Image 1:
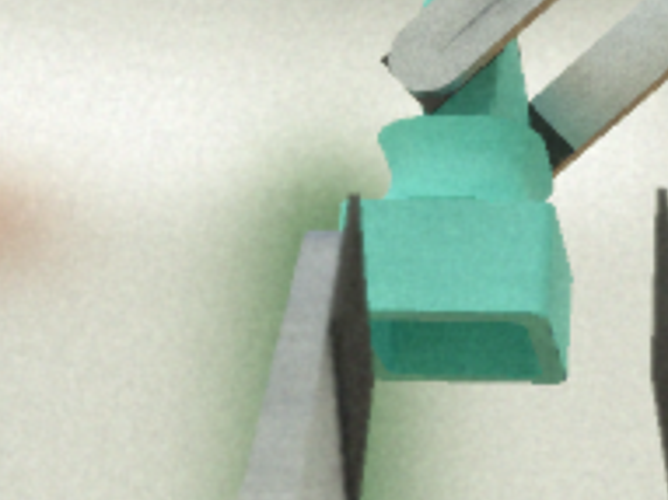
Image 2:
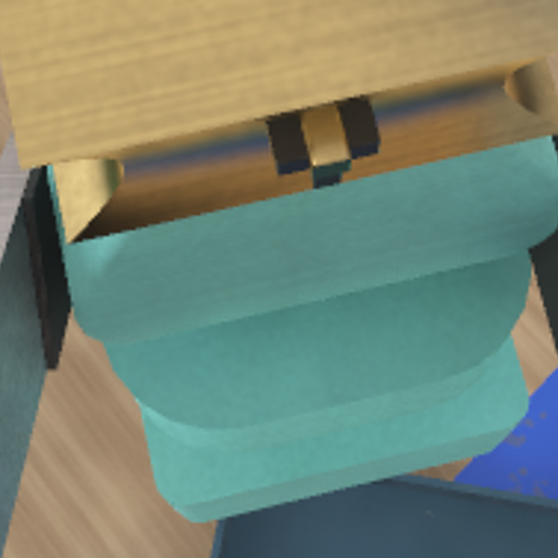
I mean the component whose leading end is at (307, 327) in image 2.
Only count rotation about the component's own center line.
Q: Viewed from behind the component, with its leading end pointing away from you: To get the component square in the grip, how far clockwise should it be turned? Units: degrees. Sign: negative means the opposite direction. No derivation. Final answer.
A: 12

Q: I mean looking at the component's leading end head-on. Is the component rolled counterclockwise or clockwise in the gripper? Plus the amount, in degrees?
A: 12 degrees clockwise
